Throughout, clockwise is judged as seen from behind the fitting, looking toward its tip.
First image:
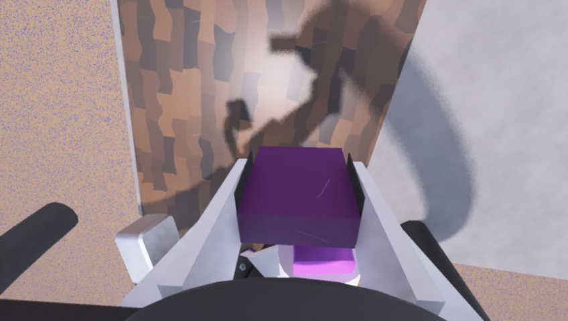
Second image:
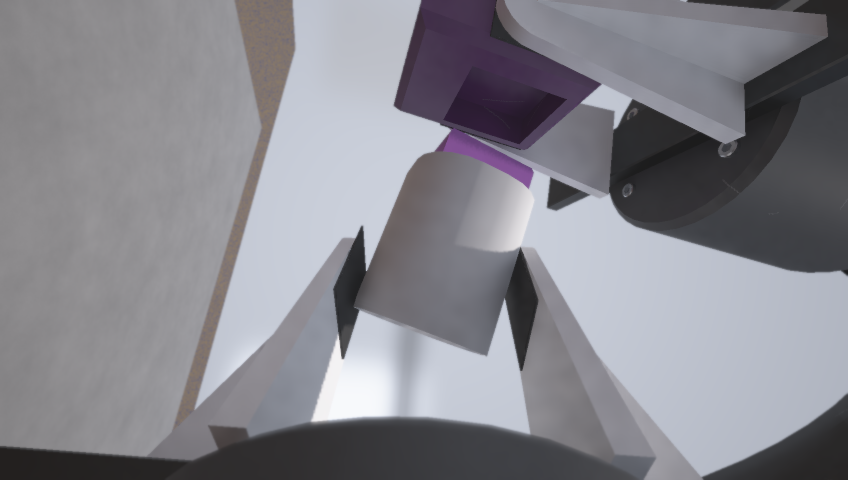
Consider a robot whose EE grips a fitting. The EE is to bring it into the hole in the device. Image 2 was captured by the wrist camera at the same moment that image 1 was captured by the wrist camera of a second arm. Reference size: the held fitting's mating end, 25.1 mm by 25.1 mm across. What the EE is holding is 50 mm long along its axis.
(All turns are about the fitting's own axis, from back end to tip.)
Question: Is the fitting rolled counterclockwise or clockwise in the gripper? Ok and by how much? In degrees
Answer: 19 degrees clockwise
